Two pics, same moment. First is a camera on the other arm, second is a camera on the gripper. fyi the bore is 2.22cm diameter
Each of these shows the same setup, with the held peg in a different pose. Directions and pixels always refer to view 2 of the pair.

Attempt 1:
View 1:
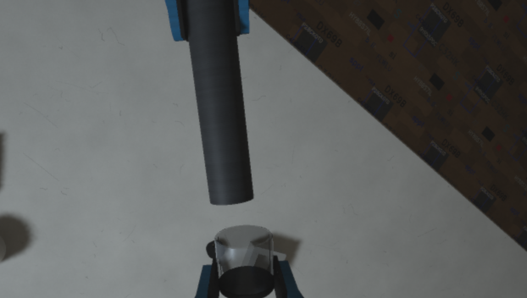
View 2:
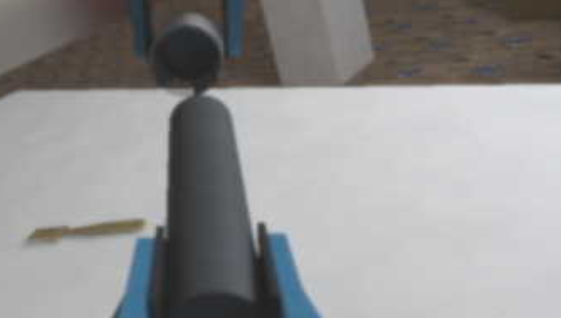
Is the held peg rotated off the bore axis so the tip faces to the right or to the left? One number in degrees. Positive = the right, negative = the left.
-4

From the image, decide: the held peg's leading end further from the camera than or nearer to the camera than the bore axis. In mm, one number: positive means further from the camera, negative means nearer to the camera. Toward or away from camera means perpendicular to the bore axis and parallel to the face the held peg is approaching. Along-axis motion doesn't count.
17
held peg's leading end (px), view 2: (200, 124)
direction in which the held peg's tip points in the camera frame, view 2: [-0.01, -0.40, 0.92]

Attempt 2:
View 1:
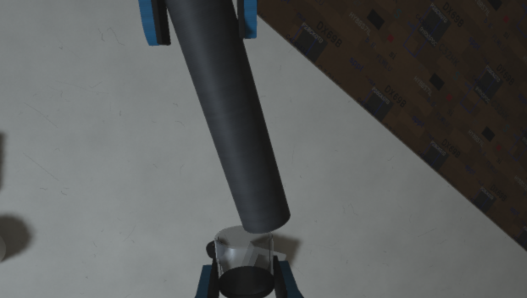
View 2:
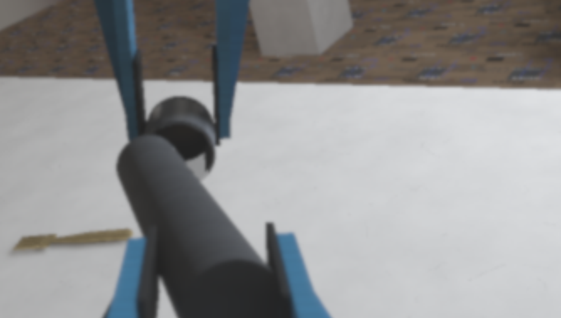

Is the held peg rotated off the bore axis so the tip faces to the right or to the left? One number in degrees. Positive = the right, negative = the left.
-12

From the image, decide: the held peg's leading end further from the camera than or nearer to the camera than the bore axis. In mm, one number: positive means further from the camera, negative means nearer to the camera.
2
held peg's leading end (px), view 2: (147, 165)
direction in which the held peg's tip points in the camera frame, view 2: [-0.21, -0.21, 0.95]

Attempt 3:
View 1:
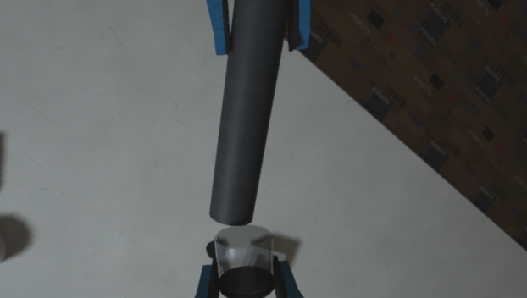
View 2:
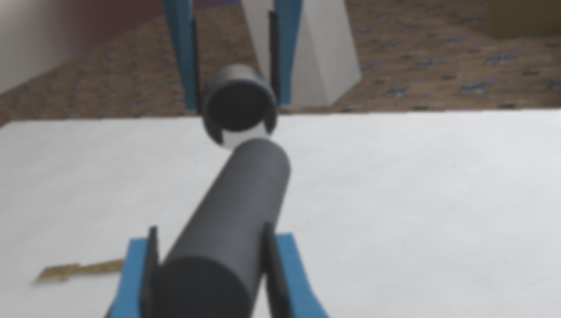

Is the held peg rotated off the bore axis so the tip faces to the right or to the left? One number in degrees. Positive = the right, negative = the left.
10

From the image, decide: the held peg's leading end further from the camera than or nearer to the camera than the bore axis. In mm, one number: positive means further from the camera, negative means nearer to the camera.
18
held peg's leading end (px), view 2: (259, 168)
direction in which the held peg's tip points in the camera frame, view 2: [0.22, -0.19, 0.96]

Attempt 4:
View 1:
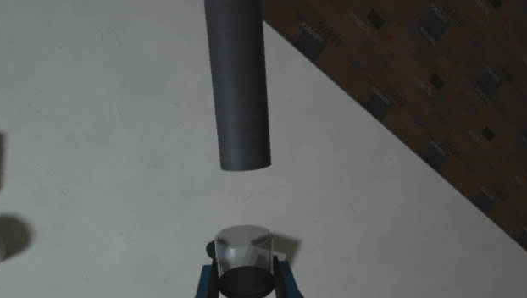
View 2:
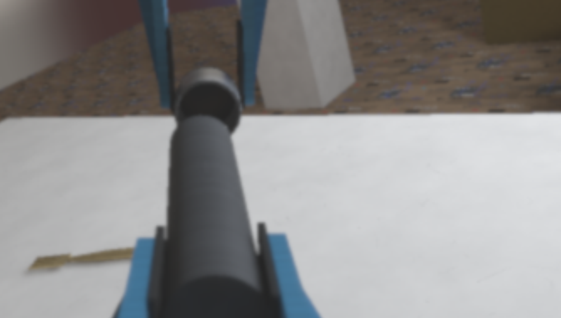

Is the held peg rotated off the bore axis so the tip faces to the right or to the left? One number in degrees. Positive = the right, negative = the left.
-1

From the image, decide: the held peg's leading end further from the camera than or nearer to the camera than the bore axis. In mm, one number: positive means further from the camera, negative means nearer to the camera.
3
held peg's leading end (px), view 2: (201, 145)
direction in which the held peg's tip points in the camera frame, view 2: [0.00, -0.30, 0.95]
